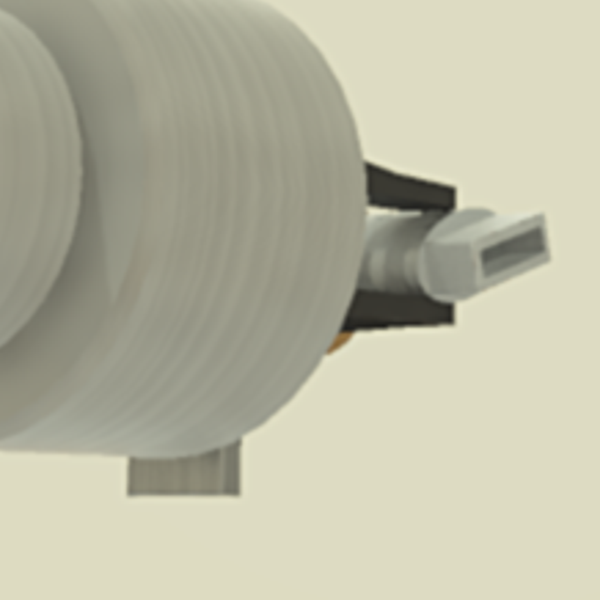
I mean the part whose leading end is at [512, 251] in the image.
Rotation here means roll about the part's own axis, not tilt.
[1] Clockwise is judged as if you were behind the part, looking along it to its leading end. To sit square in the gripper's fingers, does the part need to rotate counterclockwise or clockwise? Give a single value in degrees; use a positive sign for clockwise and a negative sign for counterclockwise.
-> -16

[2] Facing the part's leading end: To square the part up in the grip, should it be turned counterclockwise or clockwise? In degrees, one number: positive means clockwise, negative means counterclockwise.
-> +16

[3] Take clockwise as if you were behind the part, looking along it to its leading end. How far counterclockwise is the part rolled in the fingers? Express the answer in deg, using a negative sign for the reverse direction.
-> -16

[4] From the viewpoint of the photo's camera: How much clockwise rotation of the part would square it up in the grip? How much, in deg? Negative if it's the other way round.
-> +16
